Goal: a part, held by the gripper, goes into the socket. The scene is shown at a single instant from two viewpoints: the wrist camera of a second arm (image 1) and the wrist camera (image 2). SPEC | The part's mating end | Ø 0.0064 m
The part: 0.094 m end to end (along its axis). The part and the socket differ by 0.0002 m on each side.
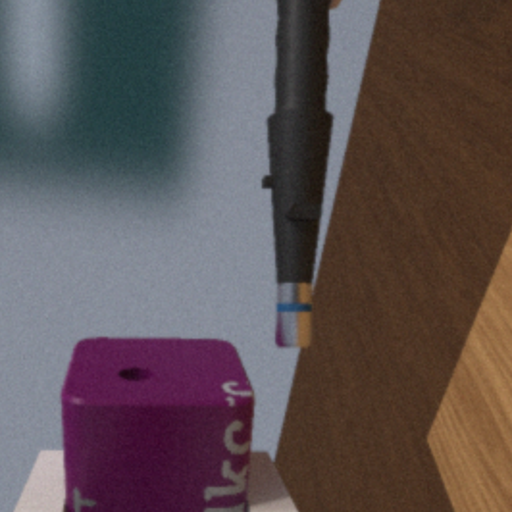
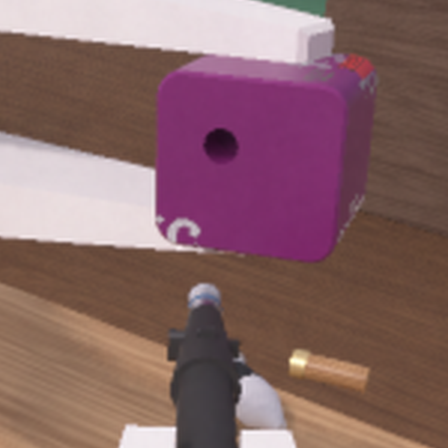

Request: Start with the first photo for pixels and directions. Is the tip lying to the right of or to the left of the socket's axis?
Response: right
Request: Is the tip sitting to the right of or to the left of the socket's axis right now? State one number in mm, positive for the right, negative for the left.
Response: 28.2
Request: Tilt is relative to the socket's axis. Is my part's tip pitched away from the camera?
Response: No.
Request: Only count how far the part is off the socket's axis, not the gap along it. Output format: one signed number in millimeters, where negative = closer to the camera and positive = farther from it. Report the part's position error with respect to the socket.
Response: 3.0
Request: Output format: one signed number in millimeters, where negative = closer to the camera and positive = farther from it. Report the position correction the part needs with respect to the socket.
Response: -3.0
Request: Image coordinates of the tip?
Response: (292, 347)
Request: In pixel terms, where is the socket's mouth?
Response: (136, 374)
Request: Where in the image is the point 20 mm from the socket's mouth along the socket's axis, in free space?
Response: (137, 264)
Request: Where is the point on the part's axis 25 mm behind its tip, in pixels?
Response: (297, 206)
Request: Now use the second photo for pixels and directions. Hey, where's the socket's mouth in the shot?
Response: (220, 146)
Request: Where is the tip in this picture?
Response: (204, 297)
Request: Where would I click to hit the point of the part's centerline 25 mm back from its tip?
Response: (205, 351)
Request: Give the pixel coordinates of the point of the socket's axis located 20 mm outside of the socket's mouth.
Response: (188, 172)
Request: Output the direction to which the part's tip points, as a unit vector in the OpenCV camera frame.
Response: [-0.03, -0.44, 0.90]
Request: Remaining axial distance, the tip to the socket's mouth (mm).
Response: 5.6 mm
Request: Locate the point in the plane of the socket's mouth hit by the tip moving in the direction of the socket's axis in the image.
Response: (213, 287)
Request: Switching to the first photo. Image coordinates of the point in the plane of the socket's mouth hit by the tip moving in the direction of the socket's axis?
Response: (289, 376)
